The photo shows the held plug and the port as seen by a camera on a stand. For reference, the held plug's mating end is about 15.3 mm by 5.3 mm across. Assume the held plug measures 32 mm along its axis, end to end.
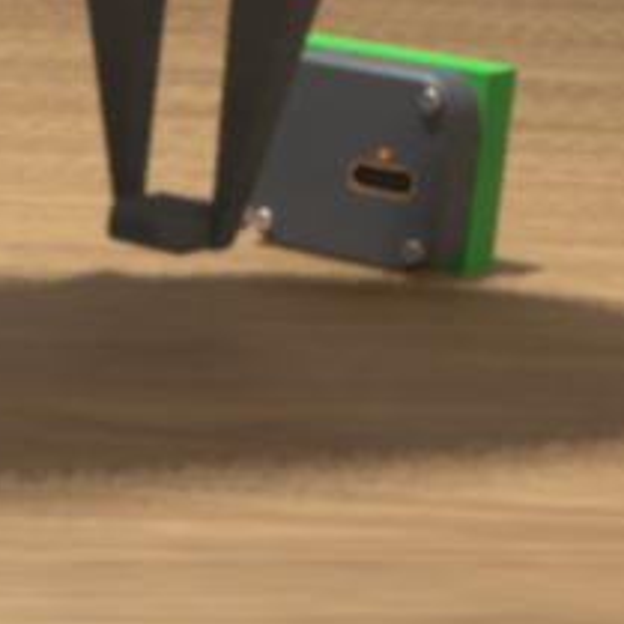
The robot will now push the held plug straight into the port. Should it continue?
Yes. It's lined up and straight, so slide it straight in.

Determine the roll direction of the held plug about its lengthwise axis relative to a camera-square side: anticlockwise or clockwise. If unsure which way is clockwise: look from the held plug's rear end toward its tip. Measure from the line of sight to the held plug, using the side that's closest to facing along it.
clockwise

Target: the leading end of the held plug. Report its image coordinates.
(221, 212)

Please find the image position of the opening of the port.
(381, 179)

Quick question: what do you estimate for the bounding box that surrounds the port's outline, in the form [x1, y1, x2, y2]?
[351, 163, 413, 195]

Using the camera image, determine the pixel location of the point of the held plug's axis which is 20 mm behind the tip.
(166, 224)

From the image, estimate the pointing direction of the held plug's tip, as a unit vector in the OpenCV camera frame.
[0.67, -0.13, 0.73]

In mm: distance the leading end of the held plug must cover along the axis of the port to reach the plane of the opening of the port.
66 mm

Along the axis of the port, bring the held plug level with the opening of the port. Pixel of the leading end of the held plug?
(382, 179)
